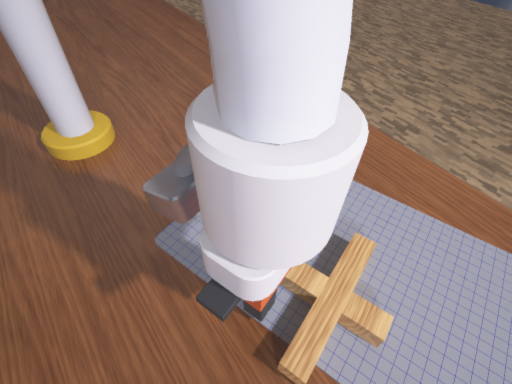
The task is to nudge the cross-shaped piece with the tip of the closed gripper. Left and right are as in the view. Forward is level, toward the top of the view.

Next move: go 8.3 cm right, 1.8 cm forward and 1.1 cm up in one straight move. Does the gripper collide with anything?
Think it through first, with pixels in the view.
Path of the gripper's tip: [259, 305] to [351, 282]
Height above the table: 0.8 cm to 1.9 cm
After 2.8 cm, a finger hits the cross-shaped piece at [289, 279].
Answer: Yes.
